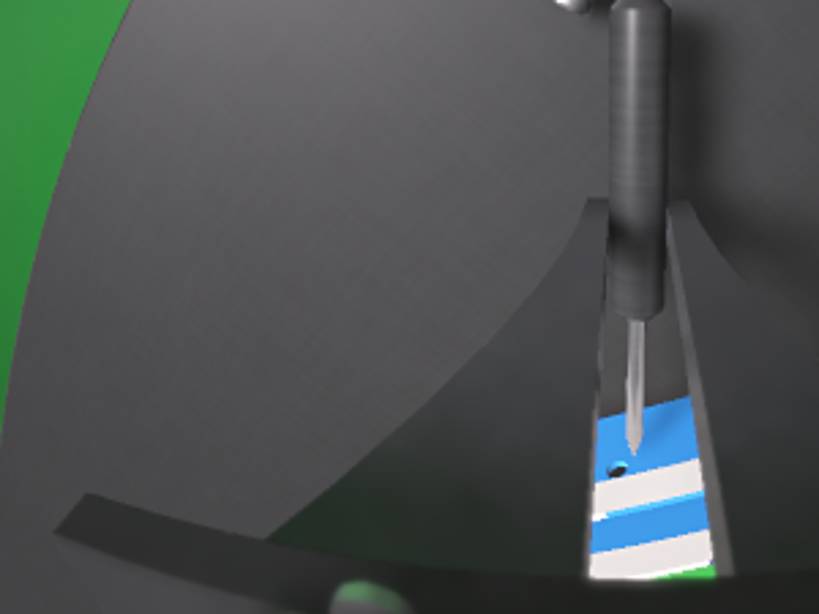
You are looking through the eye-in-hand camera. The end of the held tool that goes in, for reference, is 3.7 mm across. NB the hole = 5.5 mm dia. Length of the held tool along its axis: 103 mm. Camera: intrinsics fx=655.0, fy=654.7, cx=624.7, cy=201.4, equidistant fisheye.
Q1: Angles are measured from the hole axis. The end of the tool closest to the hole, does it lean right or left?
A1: It leans left.
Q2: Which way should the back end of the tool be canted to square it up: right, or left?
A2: It should be canted left.
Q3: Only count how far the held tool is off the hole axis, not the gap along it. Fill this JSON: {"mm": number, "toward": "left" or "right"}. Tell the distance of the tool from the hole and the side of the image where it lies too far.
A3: {"mm": 5, "toward": "right"}
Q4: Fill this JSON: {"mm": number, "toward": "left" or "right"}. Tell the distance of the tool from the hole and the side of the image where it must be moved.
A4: {"mm": 5, "toward": "left"}
